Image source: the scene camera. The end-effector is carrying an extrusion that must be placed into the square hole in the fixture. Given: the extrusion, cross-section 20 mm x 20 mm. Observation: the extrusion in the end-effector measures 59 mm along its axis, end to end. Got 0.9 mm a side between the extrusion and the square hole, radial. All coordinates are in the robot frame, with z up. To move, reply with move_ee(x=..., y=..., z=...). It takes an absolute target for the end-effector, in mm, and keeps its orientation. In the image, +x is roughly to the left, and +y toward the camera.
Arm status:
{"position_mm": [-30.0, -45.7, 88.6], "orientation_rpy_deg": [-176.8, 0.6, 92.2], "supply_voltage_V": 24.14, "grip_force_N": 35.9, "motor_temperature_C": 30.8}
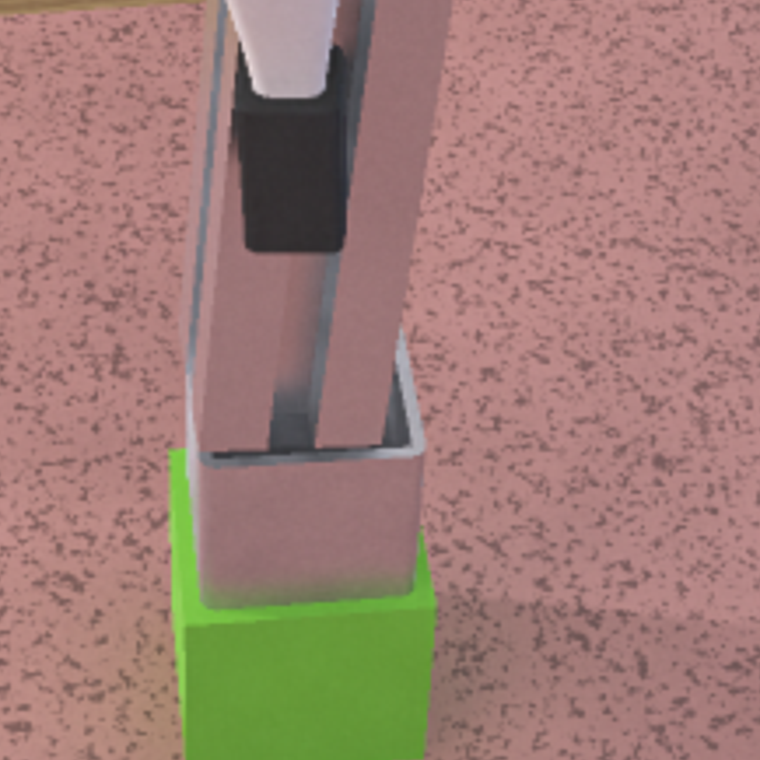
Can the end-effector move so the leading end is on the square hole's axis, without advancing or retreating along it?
move_ee(x=-32.7, y=-47.8, z=88.6)
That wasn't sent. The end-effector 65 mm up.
move_ee(x=-30.0, y=-45.7, z=153.6)
